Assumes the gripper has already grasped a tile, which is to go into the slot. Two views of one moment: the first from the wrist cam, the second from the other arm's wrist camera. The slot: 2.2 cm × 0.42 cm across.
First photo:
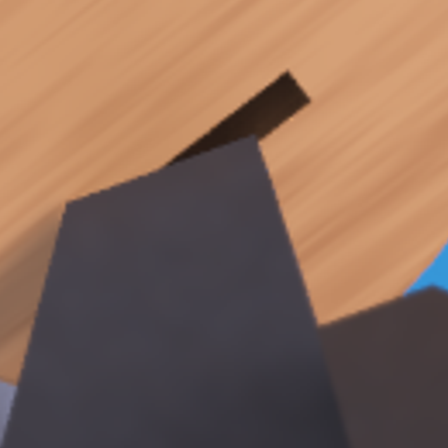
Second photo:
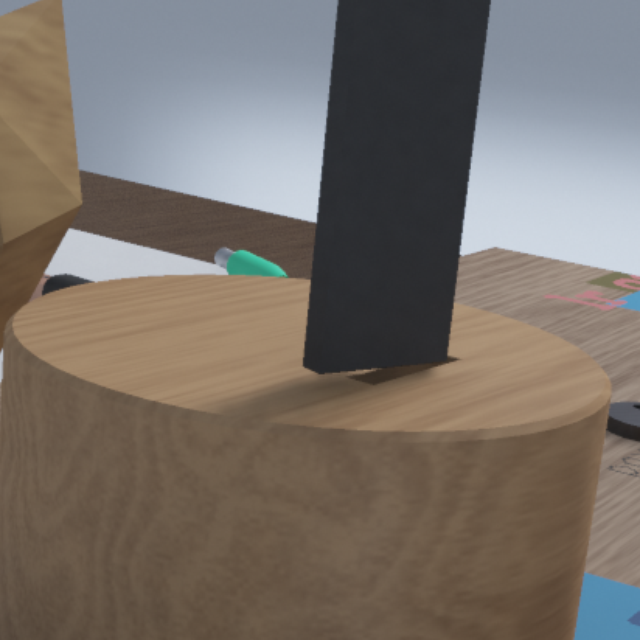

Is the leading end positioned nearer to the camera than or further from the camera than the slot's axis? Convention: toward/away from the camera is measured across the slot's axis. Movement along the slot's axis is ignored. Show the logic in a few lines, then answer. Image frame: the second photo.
Leading end at (376, 364), slot at (405, 367)
Gap along the axis ≈ 1.3 mm
Pushed straight in, it lands at (375, 374)
Its miss has a component of 10.0 px nearer to the camera
Scale that way ≈ 1.9 px/mm
Offset = 10.0 / 1.9 = 5.3 mm
=> Nearer

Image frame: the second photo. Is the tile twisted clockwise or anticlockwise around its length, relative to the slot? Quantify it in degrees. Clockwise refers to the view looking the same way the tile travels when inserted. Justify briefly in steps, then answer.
Across its leading end, its midline runs from (310, 371) to (437, 358)
Matched to the slot, that would run from (329, 377) to (419, 352)
So it's rolled about 18° clockwise
=> Clockwise, 18°
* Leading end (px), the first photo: (166, 184)
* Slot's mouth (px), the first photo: (217, 149)
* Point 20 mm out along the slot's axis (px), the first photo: (225, 187)
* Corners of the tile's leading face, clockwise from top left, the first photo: (66, 202), (255, 133), (266, 166), (78, 233)
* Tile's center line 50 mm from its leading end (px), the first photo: (168, 318)
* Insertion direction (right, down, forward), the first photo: [0.01, -0.14, 0.99]
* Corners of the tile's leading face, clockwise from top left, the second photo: (302, 367), (428, 355), (446, 362), (319, 375)
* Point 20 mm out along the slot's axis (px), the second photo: (422, 221)
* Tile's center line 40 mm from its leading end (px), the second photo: (410, 56)
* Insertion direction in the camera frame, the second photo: [-0.11, 0.95, 0.29]
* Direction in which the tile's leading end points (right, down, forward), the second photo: [-0.11, 0.95, 0.29]
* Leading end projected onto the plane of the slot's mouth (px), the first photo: (166, 181)

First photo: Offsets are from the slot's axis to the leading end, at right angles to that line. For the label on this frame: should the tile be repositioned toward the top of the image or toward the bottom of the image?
Top

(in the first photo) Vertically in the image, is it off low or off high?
Low
